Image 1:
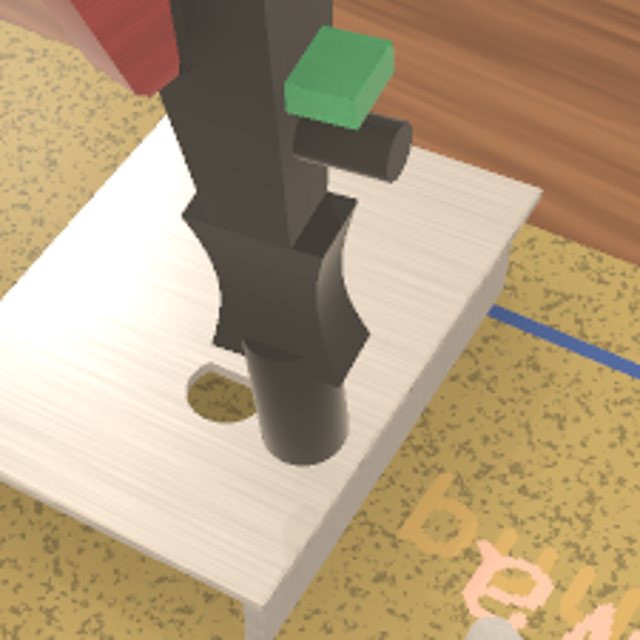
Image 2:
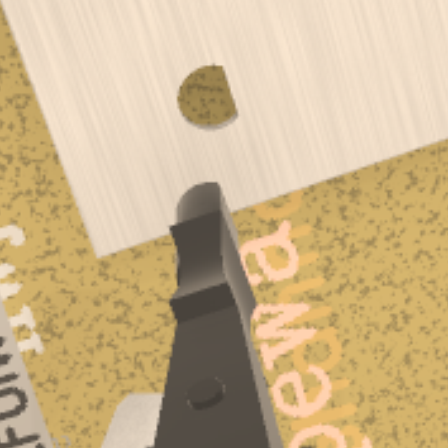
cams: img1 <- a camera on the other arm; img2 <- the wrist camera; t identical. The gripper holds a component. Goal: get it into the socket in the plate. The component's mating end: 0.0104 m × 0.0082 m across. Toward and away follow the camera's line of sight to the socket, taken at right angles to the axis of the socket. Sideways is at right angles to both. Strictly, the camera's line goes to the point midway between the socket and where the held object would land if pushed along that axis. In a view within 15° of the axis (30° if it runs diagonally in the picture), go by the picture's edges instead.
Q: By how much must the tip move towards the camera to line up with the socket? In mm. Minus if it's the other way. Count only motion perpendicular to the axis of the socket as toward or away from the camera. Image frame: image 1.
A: -12.7

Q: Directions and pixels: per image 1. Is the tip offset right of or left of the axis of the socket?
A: Right

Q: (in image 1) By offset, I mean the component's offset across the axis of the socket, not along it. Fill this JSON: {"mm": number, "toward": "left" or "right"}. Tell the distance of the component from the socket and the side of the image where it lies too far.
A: {"mm": 9.5, "toward": "right"}

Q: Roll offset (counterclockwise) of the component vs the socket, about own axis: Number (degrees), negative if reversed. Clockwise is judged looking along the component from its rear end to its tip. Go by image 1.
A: 2

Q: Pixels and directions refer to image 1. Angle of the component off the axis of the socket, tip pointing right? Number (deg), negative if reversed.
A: 6

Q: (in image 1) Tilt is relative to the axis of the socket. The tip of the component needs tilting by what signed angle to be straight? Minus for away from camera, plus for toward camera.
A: +4°

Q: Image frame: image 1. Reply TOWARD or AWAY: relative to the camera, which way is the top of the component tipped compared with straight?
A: TOWARD

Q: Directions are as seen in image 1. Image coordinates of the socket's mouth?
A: (227, 390)

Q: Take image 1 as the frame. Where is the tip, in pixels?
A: (305, 431)

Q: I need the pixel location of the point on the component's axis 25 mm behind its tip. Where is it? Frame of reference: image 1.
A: (283, 297)

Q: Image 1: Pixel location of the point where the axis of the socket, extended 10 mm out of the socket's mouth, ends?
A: (224, 338)

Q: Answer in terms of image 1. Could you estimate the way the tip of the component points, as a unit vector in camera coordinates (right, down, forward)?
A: [0.21, 0.53, 0.82]

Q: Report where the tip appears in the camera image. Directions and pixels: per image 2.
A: (209, 212)

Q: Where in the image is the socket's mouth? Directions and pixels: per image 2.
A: (212, 97)

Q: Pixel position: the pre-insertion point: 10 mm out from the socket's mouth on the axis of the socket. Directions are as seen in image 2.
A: (222, 121)

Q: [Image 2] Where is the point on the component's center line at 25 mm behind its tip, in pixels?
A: (215, 290)

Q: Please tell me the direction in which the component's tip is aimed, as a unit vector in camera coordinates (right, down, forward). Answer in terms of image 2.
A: [0.00, -0.30, 0.96]

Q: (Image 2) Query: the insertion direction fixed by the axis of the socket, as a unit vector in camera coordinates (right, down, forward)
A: [-0.12, -0.31, 0.94]

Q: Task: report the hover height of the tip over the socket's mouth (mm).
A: 7.4

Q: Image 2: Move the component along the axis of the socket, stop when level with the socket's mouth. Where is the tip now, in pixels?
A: (202, 192)

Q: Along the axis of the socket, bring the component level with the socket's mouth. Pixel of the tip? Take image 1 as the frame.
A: (304, 468)

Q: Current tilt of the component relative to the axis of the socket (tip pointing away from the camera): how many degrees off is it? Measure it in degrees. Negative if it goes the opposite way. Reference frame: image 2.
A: 3
